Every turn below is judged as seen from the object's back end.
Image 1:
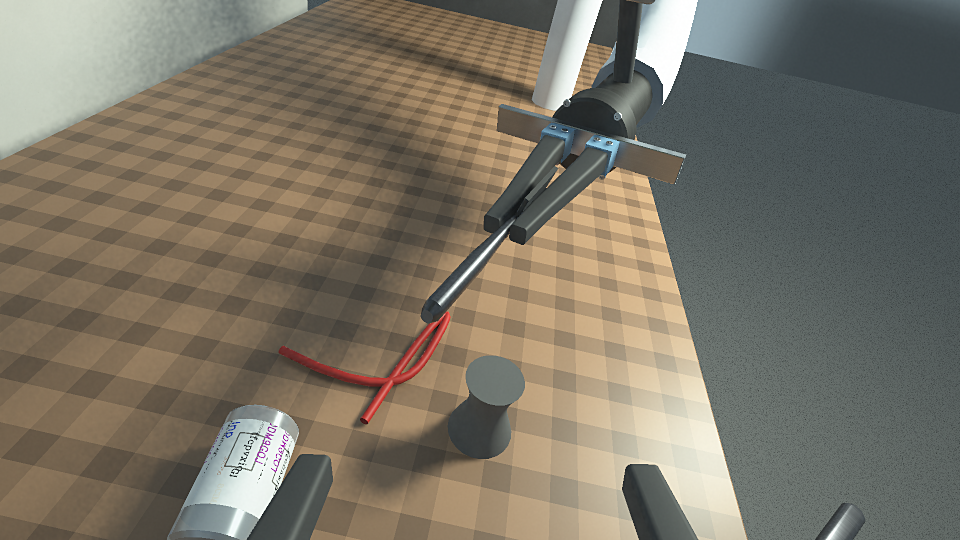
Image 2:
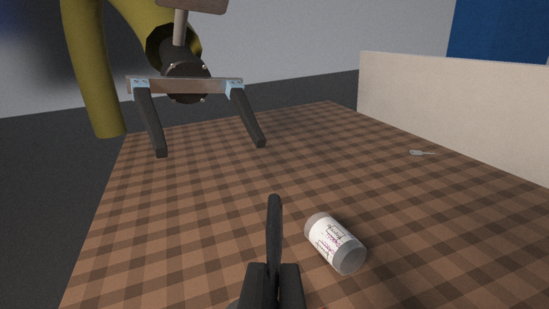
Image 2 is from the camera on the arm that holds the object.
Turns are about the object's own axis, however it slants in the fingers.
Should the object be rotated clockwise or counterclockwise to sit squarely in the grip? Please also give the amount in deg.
20° clockwise
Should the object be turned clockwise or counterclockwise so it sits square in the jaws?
clockwise
